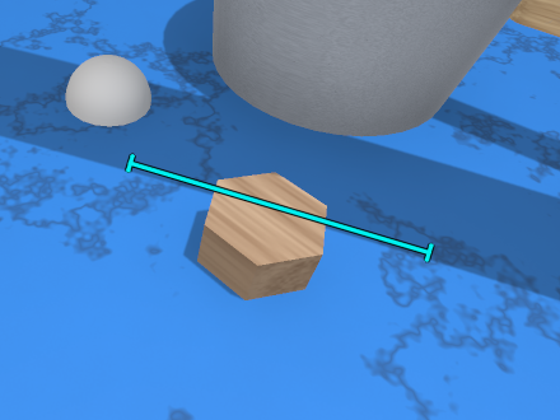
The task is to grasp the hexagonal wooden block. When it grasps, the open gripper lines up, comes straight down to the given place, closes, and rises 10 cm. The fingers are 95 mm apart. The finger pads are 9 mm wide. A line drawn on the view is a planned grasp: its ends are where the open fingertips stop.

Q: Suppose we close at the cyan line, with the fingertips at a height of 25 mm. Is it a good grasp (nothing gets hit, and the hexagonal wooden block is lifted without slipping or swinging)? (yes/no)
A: no
